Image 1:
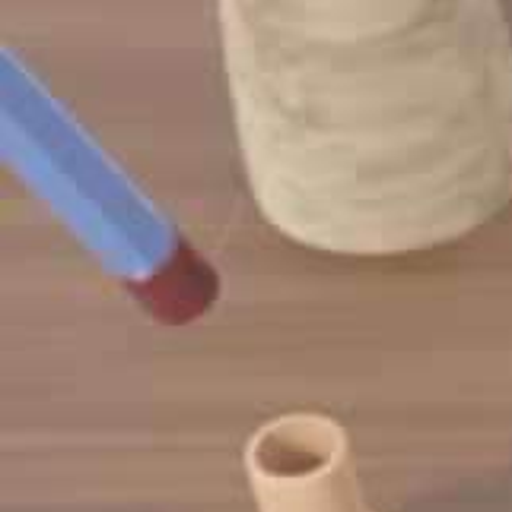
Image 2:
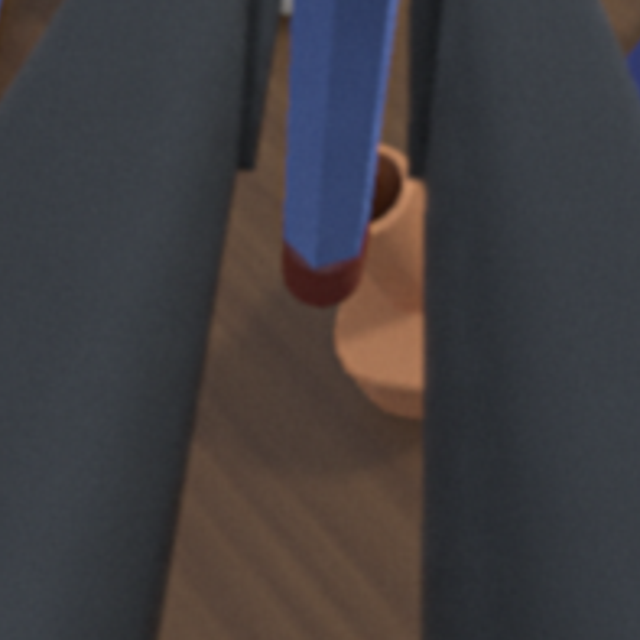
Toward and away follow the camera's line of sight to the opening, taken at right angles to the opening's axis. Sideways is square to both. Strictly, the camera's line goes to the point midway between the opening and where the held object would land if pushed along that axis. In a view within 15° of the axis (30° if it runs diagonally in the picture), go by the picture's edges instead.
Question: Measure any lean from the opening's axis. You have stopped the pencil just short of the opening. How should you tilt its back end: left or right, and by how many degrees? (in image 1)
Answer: Right, 17°
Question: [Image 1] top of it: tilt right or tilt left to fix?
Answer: right
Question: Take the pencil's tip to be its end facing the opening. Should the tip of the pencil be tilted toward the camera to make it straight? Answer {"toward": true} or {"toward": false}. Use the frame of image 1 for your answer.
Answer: {"toward": true}
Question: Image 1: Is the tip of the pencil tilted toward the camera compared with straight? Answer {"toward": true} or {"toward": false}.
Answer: {"toward": false}
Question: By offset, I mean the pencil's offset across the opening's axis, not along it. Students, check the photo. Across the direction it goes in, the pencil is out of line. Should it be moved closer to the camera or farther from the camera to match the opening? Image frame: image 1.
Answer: Closer
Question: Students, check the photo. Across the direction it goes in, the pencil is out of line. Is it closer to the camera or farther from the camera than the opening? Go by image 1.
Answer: Farther
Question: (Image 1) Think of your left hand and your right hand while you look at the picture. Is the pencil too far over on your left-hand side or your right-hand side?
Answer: It's too far over on the left-hand side.
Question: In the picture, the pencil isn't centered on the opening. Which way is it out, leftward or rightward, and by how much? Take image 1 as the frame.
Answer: Leftward, 7.8 mm
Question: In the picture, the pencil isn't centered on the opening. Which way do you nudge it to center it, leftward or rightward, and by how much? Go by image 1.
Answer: Rightward, 7.8 mm
